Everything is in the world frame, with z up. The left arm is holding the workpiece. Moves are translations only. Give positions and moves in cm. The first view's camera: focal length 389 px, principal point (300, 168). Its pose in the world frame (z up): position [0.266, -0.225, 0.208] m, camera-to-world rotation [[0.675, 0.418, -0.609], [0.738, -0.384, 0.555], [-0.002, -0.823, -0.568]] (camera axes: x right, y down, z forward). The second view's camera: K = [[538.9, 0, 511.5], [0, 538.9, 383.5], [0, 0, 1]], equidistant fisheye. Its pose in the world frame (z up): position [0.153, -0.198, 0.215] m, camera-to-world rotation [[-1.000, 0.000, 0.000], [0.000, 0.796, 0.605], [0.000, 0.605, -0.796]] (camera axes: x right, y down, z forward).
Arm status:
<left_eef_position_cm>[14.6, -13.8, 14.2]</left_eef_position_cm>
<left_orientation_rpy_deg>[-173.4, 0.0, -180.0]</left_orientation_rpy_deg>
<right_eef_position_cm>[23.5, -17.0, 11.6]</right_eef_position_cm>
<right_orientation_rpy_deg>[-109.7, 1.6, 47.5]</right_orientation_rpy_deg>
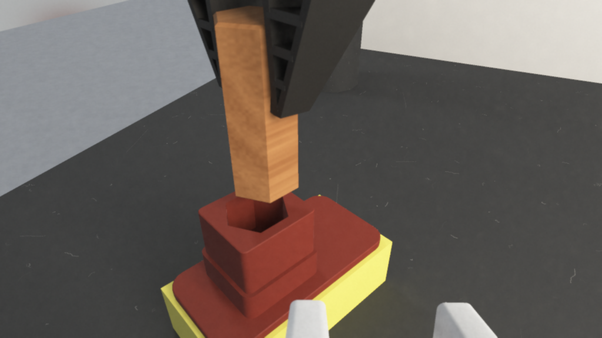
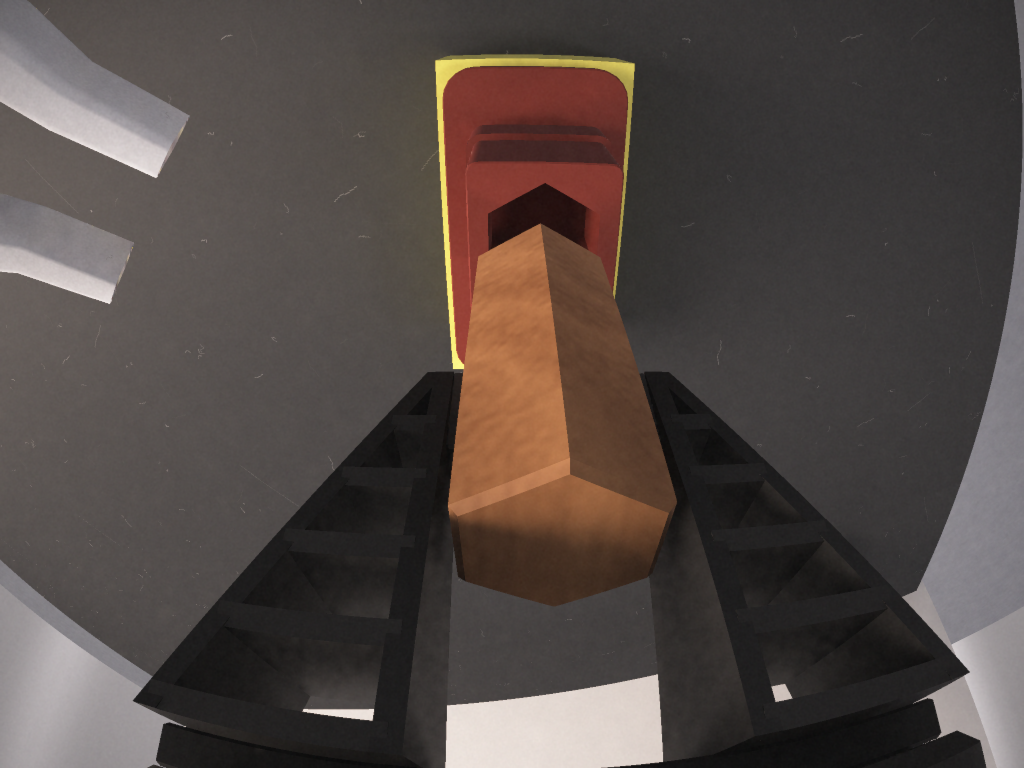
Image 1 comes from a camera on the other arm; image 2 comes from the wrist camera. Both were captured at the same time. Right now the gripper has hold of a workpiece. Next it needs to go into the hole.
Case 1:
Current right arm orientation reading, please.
[-109.7, 1.6, 47.5]
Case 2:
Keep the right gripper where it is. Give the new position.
[23.5, -17.0, 11.6]
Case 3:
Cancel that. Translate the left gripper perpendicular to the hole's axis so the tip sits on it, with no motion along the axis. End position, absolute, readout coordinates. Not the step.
[14.4, -14.3, 14.2]
